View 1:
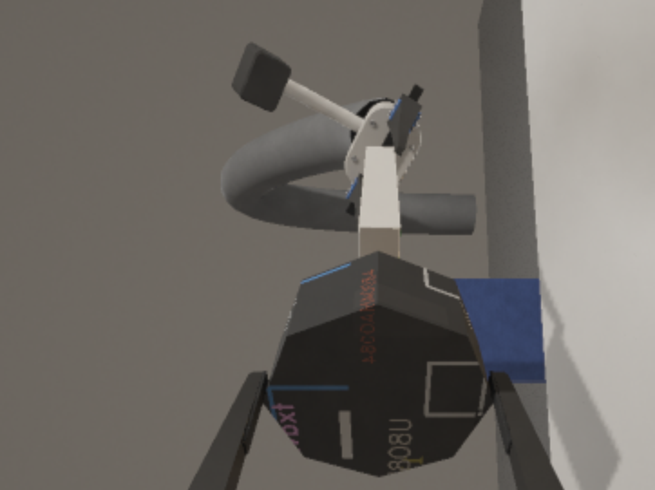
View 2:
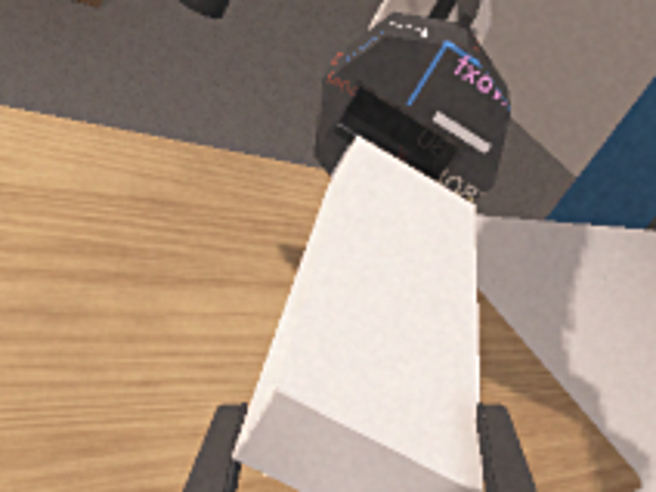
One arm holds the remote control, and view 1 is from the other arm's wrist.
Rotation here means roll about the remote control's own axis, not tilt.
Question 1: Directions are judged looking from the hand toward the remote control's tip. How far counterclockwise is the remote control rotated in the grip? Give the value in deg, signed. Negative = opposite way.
-30
